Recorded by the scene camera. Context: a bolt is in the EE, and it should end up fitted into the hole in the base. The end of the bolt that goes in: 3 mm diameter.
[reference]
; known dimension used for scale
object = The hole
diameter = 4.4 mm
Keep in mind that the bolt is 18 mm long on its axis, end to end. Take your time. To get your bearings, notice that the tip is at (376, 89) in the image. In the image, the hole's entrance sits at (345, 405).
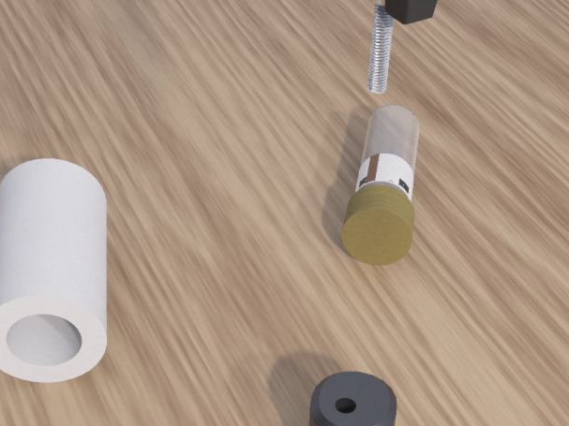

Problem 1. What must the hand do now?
It's lined up and straight, so push it straight in.

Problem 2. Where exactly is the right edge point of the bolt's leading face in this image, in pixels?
(386, 90)

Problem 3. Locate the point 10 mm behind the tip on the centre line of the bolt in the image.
(382, 29)

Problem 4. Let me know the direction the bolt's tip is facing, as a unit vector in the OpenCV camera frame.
[-0.10, 0.71, 0.70]

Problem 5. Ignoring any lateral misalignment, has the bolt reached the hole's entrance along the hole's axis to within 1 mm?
No
